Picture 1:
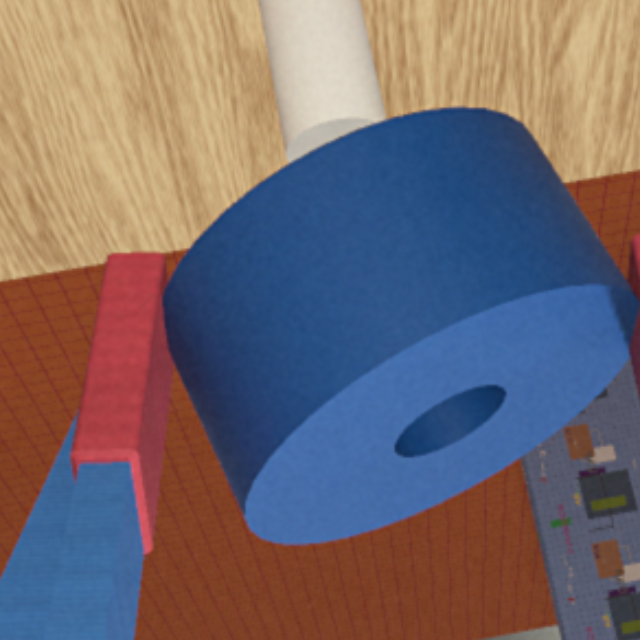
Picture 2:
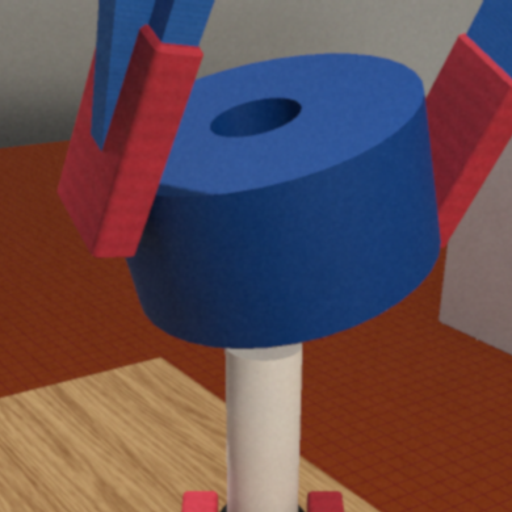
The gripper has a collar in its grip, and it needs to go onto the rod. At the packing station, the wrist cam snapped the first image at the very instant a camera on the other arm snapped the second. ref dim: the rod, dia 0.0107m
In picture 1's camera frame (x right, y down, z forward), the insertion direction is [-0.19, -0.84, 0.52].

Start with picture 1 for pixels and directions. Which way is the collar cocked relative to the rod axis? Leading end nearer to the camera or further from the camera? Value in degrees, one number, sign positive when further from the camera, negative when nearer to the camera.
+1
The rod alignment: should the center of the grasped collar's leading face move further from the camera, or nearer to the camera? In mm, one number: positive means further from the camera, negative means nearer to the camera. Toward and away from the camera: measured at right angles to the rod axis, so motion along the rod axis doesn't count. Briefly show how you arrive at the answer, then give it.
Picture 1: leading end at [353, 244], rod at [338, 146]
Picture 2: leading end at [286, 261], rod at [263, 344]
Let g be the gap along the axis, d the offset away from picture 1's camera, and s the offset to the right in picture 1
s ≈ -0.4 mm
In picture 1 it looks 9.4 mm out along the axis: 0.87 g + 0.5 d = 9.4
In picture 2 it looks 2.9 mm across the axis (right is positive): -0.61 d - 0.79 s = 2.9
Solving: g = 13.2 mm, d = -4.2 mm
Answer: +4.2
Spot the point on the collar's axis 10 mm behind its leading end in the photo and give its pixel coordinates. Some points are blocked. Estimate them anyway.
[400, 330]
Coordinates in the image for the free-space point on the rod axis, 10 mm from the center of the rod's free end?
[355, 233]
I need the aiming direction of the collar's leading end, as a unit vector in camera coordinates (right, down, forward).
[-0.44, -0.74, 0.50]
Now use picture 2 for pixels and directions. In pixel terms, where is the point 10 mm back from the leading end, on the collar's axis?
[271, 192]
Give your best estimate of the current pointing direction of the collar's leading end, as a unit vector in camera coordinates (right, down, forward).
[0.21, 0.78, 0.58]
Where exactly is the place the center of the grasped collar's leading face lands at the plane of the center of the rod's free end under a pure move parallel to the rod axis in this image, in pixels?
[285, 354]
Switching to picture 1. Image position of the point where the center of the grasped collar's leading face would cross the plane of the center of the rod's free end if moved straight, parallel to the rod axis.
[329, 126]
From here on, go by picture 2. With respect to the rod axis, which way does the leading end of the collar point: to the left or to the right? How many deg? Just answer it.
12 deg right
